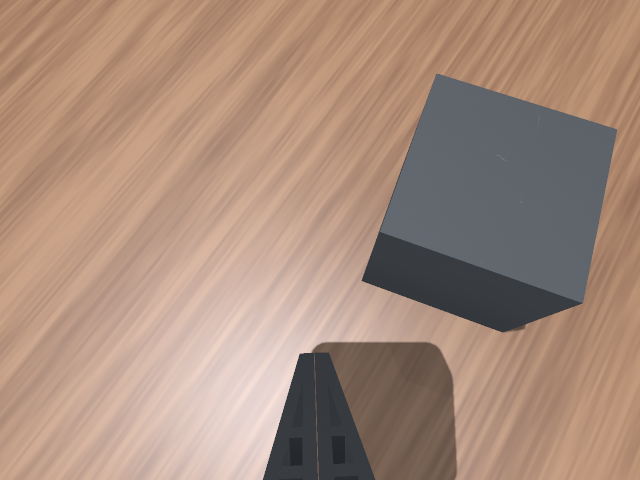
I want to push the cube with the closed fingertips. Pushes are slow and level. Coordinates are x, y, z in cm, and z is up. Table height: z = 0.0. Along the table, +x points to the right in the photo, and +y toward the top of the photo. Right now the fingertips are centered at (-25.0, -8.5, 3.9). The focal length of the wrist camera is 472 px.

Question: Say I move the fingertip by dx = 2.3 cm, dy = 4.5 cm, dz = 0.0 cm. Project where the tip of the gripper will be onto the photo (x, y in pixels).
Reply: (391, 217)

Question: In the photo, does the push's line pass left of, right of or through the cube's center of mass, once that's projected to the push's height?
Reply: Left of it

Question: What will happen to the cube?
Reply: It slides, and turns clockwise by about 15° (seen from above).
